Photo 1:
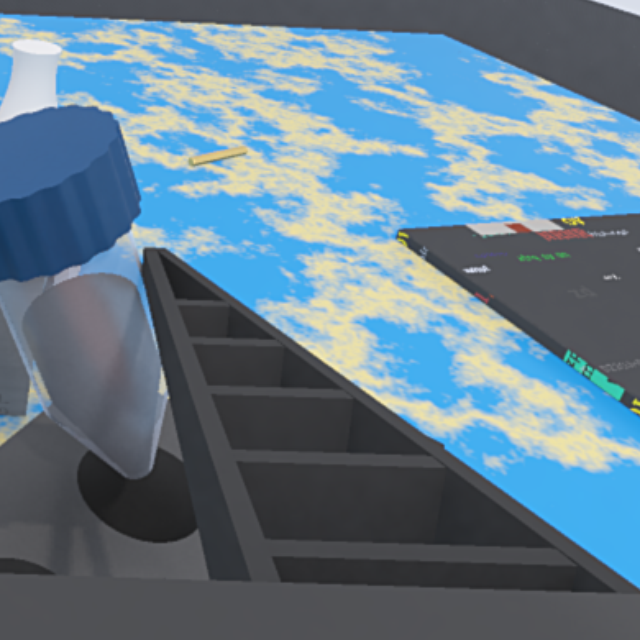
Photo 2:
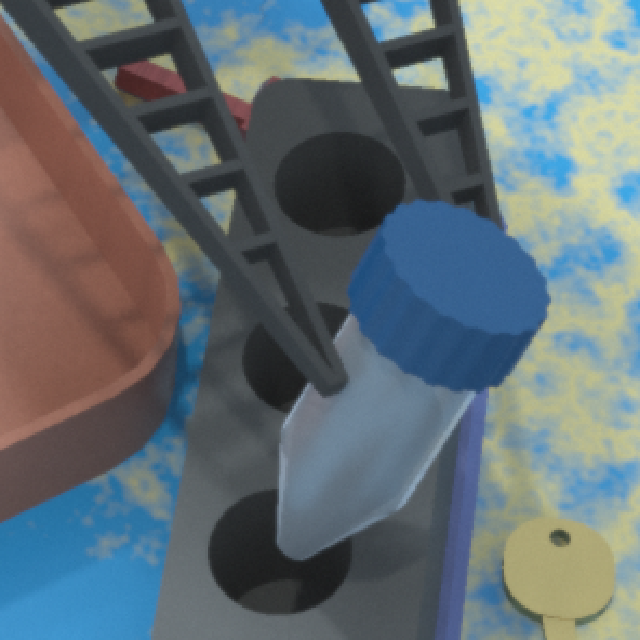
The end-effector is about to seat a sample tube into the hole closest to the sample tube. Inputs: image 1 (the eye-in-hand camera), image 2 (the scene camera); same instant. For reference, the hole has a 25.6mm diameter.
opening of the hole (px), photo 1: (141, 488)
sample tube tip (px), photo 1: (137, 466)
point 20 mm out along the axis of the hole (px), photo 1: (172, 411)
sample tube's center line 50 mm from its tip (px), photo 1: (59, 253)
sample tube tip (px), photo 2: (293, 546)
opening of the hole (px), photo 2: (280, 550)
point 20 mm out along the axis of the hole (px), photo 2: (273, 488)
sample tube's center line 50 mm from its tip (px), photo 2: (416, 347)
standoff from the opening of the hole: 3 mm
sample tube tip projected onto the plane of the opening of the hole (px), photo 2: (294, 555)
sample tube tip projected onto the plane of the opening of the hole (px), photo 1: (132, 478)
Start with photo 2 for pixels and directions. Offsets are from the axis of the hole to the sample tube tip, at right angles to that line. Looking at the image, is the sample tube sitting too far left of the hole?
No
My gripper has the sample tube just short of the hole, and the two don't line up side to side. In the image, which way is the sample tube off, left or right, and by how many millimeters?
Right, 2 mm
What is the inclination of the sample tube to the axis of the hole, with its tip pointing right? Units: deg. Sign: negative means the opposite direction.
-28
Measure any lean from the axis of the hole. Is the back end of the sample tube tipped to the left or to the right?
right
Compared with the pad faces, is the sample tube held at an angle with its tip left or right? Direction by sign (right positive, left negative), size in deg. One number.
-19
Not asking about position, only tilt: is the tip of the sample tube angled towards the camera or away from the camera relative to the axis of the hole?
towards
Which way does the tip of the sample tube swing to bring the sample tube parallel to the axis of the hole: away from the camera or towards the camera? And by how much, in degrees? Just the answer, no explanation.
away, 12°
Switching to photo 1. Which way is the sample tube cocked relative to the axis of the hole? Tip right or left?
right
